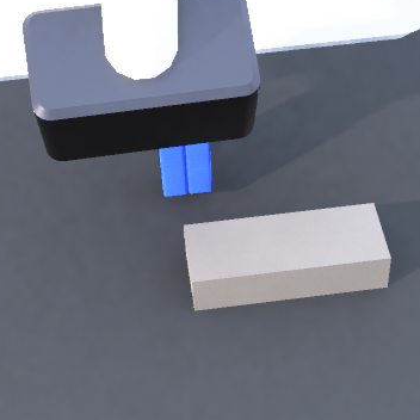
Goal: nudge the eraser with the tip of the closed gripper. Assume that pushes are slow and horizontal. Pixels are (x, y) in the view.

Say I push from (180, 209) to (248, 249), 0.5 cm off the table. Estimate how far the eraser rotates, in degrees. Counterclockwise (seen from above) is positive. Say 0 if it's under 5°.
24
